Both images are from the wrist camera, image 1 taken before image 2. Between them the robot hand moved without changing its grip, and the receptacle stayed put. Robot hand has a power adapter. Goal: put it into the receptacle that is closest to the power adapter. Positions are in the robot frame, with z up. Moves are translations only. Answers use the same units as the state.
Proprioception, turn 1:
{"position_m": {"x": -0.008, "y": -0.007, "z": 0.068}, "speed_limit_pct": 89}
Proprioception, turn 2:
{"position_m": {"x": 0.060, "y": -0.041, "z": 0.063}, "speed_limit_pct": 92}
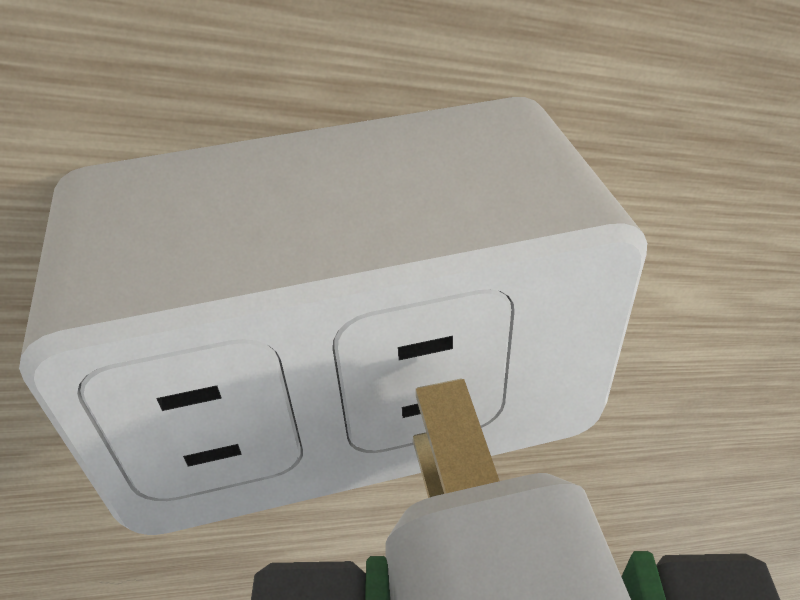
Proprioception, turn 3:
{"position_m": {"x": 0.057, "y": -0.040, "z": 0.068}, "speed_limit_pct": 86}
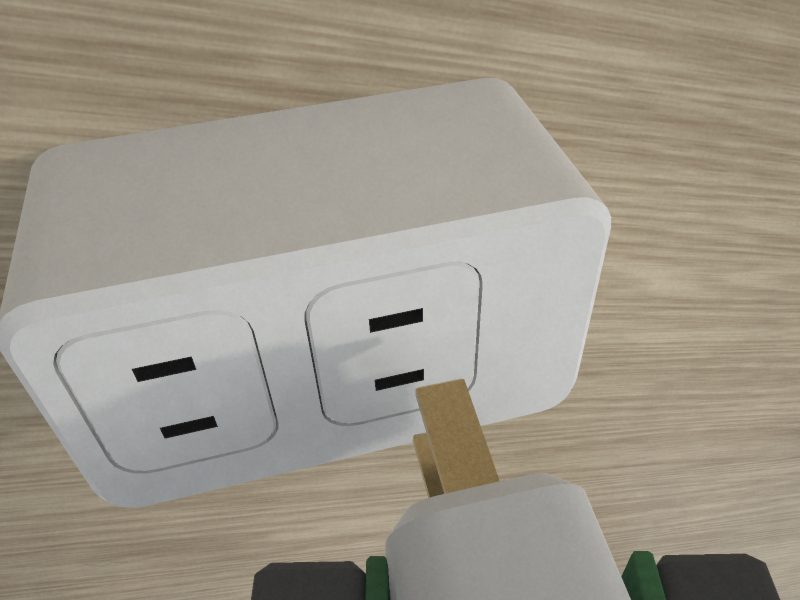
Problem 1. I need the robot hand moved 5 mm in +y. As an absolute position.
{"x": 0.057, "y": -0.035, "z": 0.068}
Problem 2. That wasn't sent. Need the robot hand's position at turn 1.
{"x": -0.008, "y": -0.007, "z": 0.068}
